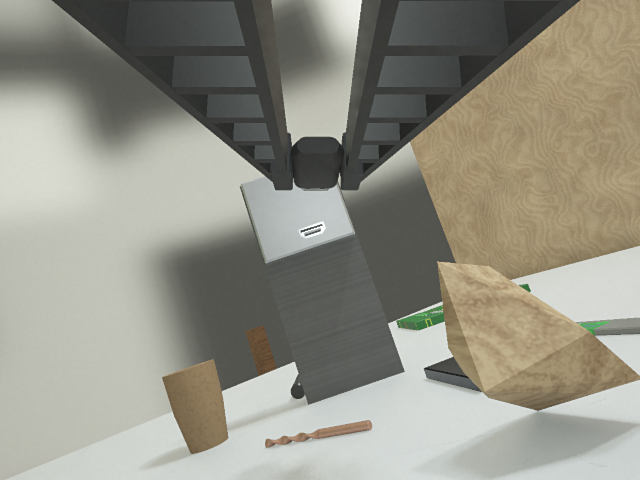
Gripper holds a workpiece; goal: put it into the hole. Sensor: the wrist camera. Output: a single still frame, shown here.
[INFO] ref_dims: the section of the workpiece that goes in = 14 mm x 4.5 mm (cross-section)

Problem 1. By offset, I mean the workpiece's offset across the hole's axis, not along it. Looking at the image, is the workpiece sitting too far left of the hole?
No
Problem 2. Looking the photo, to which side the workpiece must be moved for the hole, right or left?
Left
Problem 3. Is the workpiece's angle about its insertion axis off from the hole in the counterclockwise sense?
No.
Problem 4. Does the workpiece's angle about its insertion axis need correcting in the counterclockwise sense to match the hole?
Yes.
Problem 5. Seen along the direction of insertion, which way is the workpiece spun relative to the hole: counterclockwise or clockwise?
It's spun clockwise.
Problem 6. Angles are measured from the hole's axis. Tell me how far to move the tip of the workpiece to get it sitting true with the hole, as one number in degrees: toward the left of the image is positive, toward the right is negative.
-2°
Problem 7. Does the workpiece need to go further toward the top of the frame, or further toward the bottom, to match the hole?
Further toward the bottom
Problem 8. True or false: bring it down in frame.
True
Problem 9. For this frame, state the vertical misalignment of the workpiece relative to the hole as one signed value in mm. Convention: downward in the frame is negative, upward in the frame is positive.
+4 mm
